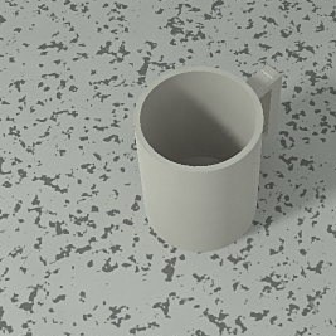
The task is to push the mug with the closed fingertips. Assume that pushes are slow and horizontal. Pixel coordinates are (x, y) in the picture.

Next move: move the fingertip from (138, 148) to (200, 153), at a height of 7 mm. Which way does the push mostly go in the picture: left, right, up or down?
right

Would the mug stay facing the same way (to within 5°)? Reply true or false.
false
